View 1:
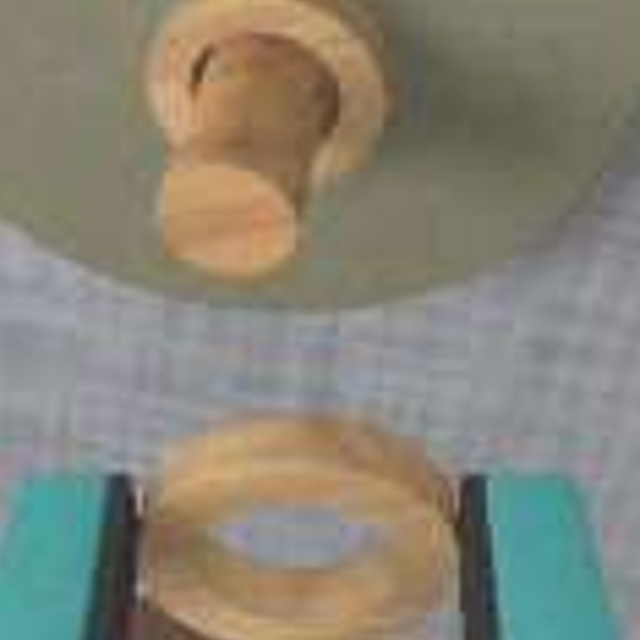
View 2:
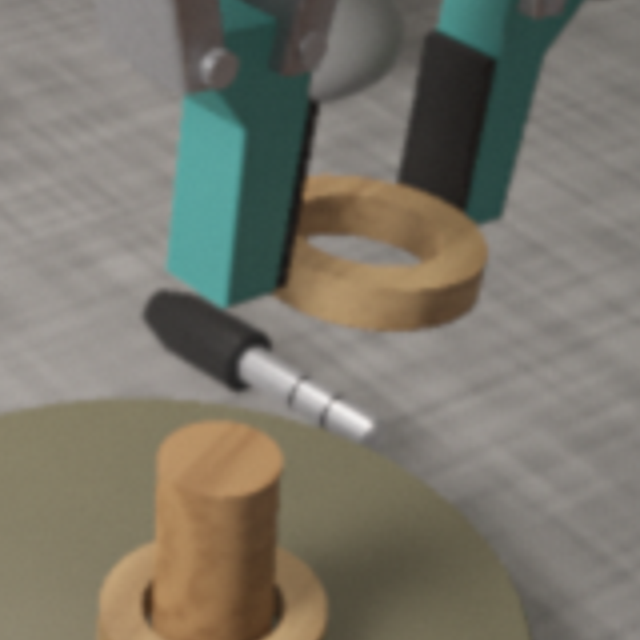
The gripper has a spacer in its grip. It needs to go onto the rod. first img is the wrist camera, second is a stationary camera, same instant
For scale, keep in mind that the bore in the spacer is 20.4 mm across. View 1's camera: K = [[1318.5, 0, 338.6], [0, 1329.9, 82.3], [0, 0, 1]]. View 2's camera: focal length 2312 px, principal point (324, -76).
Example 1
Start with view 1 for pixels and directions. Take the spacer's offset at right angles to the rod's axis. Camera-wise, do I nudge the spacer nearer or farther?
nearer

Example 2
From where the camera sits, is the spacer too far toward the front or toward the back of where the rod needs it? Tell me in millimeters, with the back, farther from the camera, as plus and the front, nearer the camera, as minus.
+8.4 mm

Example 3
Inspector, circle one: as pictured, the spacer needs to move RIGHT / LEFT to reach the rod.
Left

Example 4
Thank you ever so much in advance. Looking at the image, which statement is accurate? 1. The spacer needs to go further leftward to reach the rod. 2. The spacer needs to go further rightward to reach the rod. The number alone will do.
1

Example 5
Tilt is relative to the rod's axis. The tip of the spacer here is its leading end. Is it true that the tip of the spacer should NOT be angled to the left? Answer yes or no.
yes

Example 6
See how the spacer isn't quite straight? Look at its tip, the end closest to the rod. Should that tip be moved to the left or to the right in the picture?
Right
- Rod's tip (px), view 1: (226, 221)
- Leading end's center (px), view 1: (299, 509)
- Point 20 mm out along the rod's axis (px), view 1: (187, 349)
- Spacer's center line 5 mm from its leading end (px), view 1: (298, 553)
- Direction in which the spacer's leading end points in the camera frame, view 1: [0.00, -0.61, 0.80]
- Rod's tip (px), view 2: (220, 458)
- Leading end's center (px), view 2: (360, 271)
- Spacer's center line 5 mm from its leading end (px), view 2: (366, 238)
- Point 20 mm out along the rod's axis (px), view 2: (225, 334)
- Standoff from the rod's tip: 29.7 mm
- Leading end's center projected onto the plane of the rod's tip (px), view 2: (347, 457)
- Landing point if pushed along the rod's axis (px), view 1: (338, 302)

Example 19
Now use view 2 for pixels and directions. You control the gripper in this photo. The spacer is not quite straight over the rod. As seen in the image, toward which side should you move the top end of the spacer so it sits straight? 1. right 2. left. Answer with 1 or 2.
2

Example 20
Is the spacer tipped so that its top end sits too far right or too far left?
right
